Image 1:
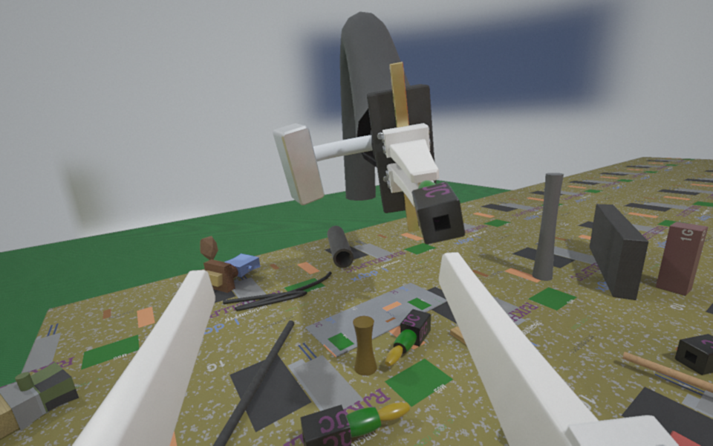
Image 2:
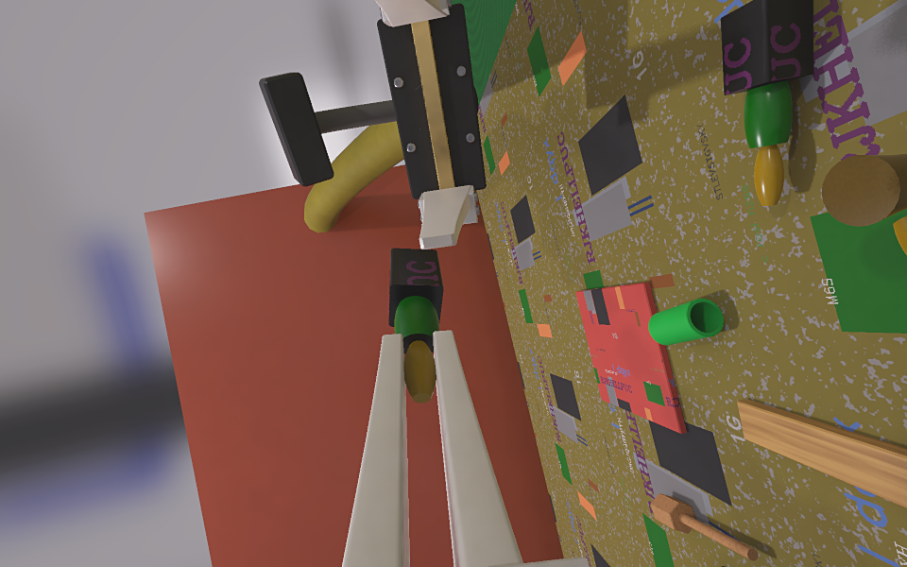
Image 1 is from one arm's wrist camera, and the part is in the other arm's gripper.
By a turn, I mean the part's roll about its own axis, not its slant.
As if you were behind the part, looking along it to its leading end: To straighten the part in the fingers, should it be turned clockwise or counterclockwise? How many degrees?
6° counterclockwise
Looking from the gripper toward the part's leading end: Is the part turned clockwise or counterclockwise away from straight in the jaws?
Clockwise
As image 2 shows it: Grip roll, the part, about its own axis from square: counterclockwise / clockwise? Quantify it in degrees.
6° clockwise
